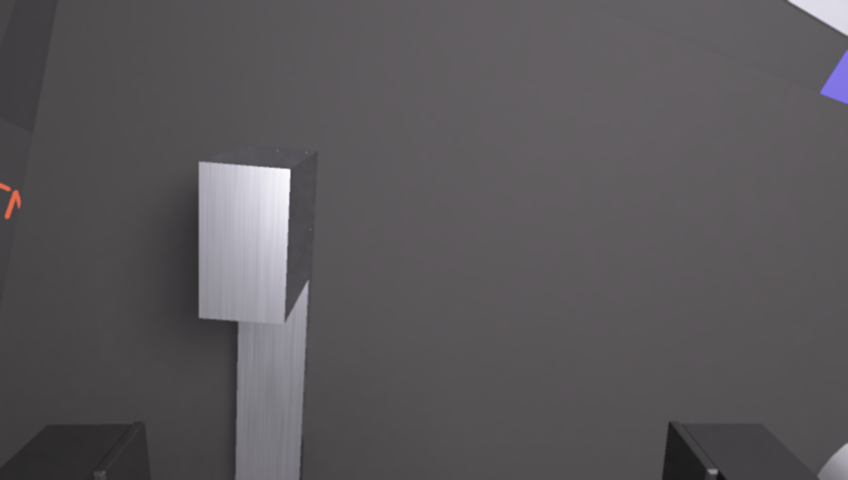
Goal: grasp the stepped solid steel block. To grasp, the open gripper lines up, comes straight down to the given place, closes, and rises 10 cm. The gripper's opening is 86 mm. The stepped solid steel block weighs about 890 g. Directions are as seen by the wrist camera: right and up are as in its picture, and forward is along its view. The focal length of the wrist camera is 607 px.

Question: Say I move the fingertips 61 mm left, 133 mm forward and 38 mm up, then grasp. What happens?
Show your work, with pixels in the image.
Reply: Open fingertips: (148, 243) and (371, 245)
Their height above the table: 21 mm
Way in: clear.
The fingers overlap it by 38 mm from their tips.
Width at the pads: 29 mm
Once gripped, the pads press on it head-on.
Weight: about 890 g
Center of mass: (266, 269), 9 mm horizontally from the middle of where it's gripped
The pads can hold that.
Answer: It's held firmly, and lifts cleanly.
